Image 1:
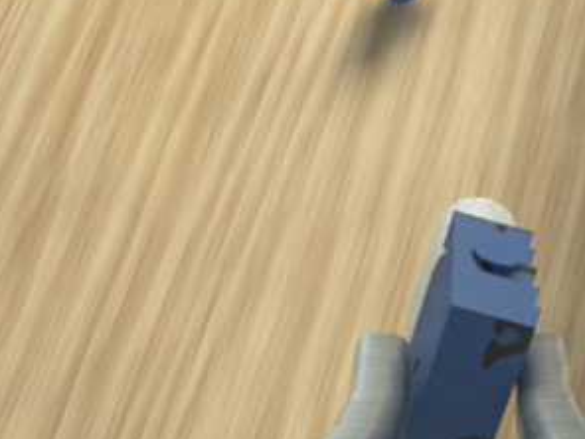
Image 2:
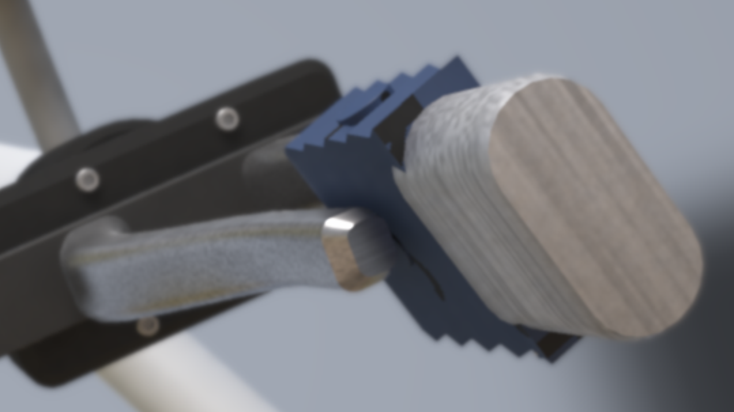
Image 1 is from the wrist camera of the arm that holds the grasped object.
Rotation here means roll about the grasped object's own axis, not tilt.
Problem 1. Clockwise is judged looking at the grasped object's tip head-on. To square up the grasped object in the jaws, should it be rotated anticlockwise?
No
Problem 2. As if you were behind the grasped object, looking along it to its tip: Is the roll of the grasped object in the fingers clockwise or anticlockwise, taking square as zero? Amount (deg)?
16.9° clockwise
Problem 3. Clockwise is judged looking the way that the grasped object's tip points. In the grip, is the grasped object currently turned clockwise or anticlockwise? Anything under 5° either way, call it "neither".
Clockwise
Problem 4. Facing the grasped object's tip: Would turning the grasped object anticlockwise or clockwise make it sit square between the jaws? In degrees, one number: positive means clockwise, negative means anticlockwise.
16.9
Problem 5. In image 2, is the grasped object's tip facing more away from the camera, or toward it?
Toward
